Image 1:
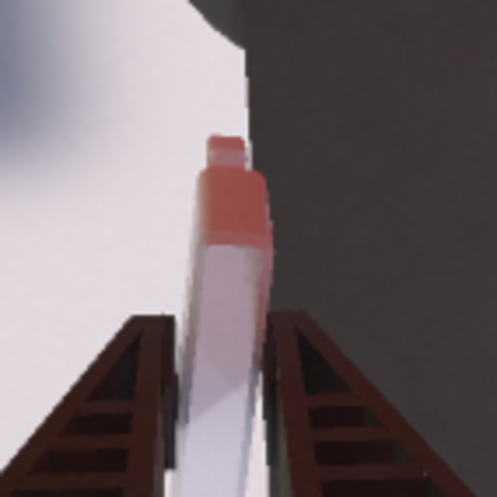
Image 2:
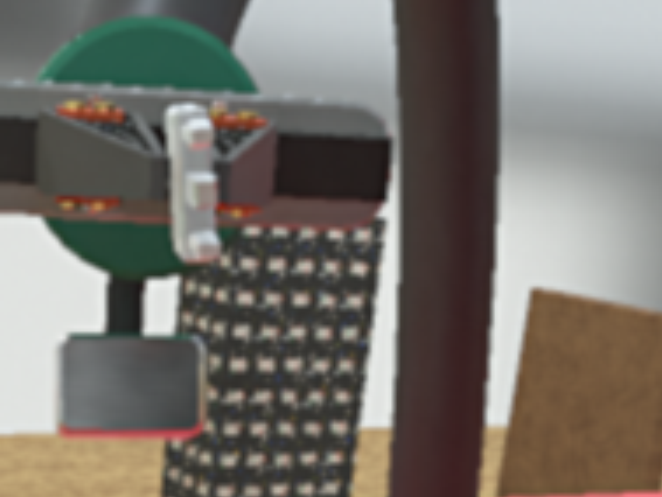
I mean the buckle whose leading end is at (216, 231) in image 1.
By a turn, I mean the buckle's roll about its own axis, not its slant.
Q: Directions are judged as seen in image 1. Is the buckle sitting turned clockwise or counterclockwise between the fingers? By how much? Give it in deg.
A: clockwise, 7 deg
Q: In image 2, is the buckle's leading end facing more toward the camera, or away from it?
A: toward
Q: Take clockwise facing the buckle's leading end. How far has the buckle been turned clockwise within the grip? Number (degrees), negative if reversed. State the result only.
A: -7
